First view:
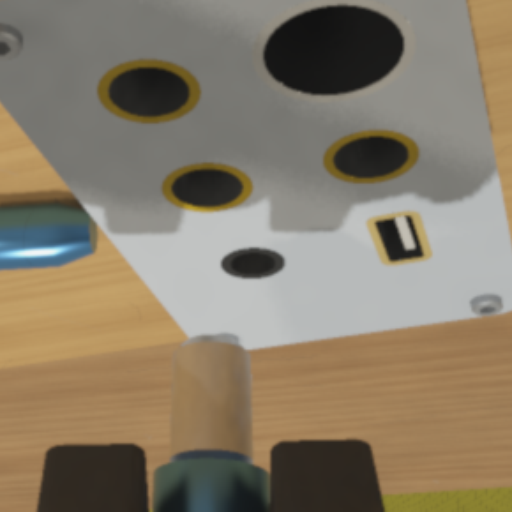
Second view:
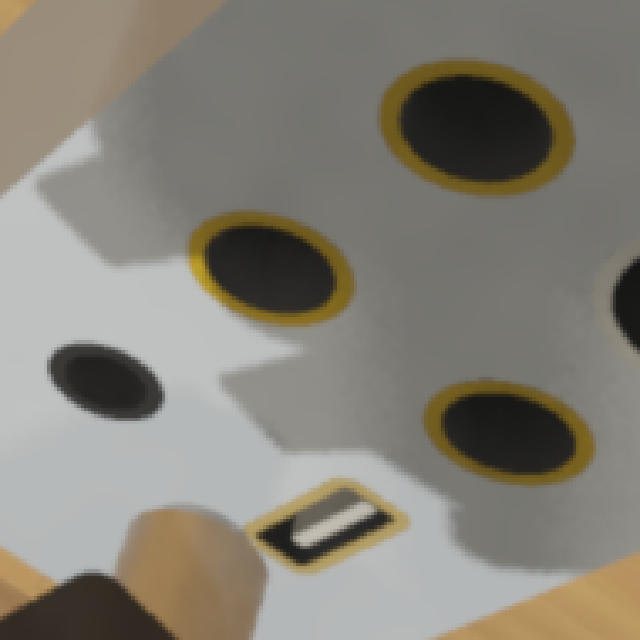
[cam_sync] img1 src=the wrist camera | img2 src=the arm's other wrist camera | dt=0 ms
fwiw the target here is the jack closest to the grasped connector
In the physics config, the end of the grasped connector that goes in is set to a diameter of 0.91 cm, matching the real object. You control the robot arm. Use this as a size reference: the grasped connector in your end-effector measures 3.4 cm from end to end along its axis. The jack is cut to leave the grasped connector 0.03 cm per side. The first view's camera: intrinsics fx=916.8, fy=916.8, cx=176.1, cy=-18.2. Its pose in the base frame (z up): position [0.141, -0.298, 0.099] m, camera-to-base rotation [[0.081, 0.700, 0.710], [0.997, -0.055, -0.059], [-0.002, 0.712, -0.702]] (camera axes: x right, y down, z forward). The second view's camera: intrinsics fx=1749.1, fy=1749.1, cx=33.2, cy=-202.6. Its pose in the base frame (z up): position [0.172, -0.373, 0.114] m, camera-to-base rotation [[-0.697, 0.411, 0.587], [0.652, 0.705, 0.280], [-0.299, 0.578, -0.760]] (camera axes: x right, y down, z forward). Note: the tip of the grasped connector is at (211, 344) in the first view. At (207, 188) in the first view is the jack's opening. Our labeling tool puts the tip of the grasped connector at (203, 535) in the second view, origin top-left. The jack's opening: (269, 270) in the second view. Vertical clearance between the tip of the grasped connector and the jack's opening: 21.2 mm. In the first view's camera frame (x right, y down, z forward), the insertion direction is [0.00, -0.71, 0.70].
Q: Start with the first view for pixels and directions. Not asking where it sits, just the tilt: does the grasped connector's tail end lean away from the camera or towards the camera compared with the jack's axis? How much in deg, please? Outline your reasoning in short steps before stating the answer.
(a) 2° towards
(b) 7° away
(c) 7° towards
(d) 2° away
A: Tip at (211, 344)
10 mm back along its center line: (211, 435)
If it were straight, that would be at (213, 434)
The difference has a component of 1.2 px away from the camera
At about 3.17 px/mm, that's 1.2 / 3.17 = 0.4 mm
Its tail end leans asin(0.4 / 10) = 2° that way, so its tip points towards the camera
So: d
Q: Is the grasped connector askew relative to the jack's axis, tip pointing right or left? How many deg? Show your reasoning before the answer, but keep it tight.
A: Tip at (211, 344)
10 mm back along its center line: (211, 435)
If it were straight, that would be at (213, 434)
The difference has a component of 2.4 px left
At about 9.06 px/mm, that's 2.4 / 9.06 = 0.3 mm
Its tail end leans asin(0.3 / 10) = 2° that way, so its tip points right
So: 2° right
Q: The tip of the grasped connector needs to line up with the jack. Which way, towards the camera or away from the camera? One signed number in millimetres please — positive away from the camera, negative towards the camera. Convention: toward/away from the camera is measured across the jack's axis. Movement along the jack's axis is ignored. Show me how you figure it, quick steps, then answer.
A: The first view: tip at (211, 344), jack at (207, 188)
The second view: tip at (203, 535), jack at (269, 270)
Let g be the gap along the axis, d the offset away from the first view's camera, and s the offset to the right in the first view
s ≈ 0.1 mm
In the first view it looks 18.0 mm out along the axis: 0.85 g + 0.53 d = 18.0
In the second view it looks 0.0 mm across the axis (right is positive): -0.71 d + 0.7 s = 0.0
Solving: g = 21.1 mm, d = 0.1 mm
So: -0.1
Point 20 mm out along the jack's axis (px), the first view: (210, 334)
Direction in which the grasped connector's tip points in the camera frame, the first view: [0.03, -0.74, 0.67]
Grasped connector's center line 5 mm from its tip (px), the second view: (180, 608)
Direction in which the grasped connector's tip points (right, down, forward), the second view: [0.34, -0.57, 0.74]
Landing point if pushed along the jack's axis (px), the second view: (269, 270)
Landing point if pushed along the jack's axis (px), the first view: (207, 188)
